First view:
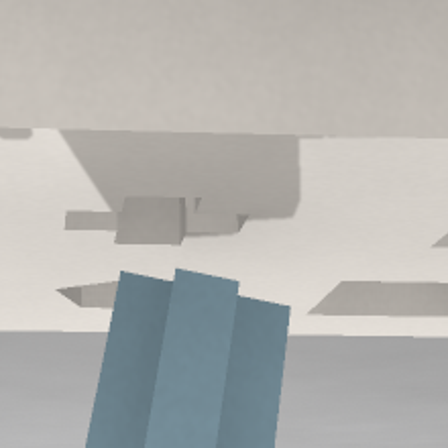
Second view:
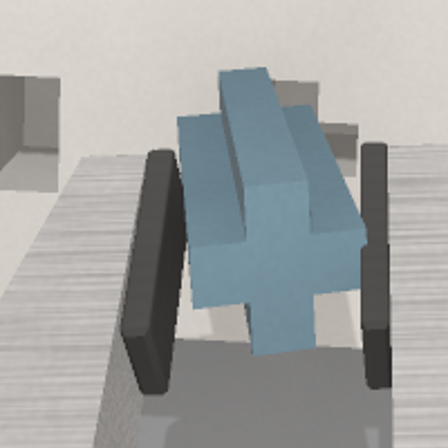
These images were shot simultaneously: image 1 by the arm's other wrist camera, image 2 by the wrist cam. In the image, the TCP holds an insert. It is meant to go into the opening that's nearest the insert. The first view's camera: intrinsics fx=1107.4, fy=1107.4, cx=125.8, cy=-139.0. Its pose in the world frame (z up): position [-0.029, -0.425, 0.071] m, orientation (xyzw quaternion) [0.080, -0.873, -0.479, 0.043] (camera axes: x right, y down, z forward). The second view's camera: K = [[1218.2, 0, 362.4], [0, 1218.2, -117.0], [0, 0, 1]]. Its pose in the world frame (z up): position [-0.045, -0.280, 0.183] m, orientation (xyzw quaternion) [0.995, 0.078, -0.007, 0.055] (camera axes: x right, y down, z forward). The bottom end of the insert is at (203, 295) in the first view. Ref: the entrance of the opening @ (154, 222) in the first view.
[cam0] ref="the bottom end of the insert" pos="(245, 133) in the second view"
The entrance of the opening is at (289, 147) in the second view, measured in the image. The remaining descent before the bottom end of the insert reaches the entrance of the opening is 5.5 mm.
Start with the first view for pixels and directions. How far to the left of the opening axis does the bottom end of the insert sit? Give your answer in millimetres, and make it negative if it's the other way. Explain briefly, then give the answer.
Tip at (203, 295), opening at (154, 222)
Gap along the axis ≈ 5.5 mm
Pushed straight in, it lands at (201, 232)
Its miss has a component of 46.3 px right
Scale that way ≈ 11.1 px/mm
Offset = 46.3 / 11.1 = 4.2 mm
=> -4.2
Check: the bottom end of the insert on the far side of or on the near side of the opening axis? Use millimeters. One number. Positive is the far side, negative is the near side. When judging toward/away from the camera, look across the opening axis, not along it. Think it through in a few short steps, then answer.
The first view: tip at (203, 295), opening at (154, 222)
The second view: tip at (245, 133), opening at (289, 147)
Let g be the gap along the axis, d the offset away from the first view's camera, and s the offset to the right in the first view
s ≈ 4.2 mm
In the first view it looks 6.2 mm out along the axis: 0.97 g + 0.25 d - 0.01 s = 6.2
In the second view it looks -0.3 mm out along the axis: 0.33 g - 0.9 d + 0.3 s = -0.3
Solving: g = 5.5 mm, d = 3.7 mm
=> 3.7
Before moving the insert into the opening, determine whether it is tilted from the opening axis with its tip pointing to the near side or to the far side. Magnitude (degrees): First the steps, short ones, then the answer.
If it were straight, the insert would be seen about 79° from end-on
It's seen about 77° from end-on
Its tail end leans 79 - 77 = 2° to the near side, so its tip points to the far side
=> Far side, 2°
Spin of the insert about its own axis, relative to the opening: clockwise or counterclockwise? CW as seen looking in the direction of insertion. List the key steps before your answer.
Across its tip, its midline runs from (121, 278) to (287, 313)
Matched to the opening, that would run from (121, 276) to (286, 314)
So it's rolled about 5° counterclockwise
=> Counterclockwise
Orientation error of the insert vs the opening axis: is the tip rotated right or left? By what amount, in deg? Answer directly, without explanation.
Right, 11°
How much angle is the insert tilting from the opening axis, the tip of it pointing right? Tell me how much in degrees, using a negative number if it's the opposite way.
11
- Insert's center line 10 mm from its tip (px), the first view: (184, 418)
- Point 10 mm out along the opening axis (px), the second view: (281, 177)
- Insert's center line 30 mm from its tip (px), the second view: (274, 244)
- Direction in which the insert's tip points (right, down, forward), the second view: [-0.18, -0.12, 0.98]
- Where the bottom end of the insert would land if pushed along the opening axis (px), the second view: (251, 118)
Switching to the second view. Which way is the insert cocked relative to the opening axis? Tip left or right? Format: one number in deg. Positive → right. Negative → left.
-11
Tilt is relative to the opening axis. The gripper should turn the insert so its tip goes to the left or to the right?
So the tip goes to the right.
